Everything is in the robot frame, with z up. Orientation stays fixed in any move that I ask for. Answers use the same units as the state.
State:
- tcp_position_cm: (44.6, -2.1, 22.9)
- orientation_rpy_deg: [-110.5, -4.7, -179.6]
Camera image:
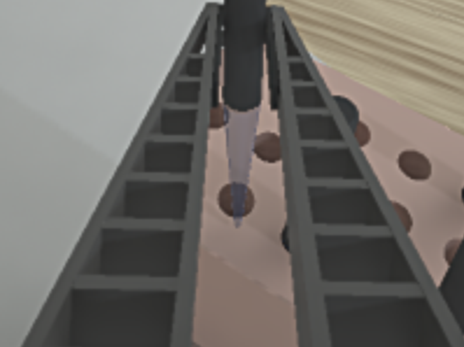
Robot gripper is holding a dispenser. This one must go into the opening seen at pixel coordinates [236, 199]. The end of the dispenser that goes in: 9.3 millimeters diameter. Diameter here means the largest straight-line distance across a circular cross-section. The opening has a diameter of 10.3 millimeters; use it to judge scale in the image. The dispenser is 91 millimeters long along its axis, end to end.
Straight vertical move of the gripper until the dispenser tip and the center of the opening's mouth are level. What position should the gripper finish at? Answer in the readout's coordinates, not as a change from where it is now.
(44.6, -2.1, 22.7)
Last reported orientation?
[-110.5, -4.7, -179.6]
